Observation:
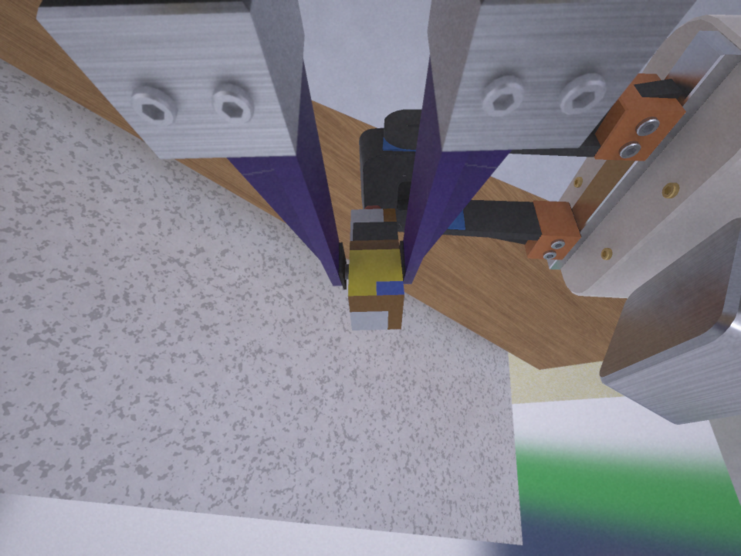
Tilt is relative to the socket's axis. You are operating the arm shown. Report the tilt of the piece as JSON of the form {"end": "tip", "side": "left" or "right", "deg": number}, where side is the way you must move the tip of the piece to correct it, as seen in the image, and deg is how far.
{"end": "tip", "side": "left", "deg": 3}

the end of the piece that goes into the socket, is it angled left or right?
right

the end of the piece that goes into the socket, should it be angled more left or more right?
left

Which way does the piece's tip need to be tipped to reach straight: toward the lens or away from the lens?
Toward the lens, by 10°.

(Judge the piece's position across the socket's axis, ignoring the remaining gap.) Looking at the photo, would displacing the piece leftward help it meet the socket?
No

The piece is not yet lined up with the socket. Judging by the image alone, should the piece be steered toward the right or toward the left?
Toward the right

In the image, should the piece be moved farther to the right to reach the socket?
Yes
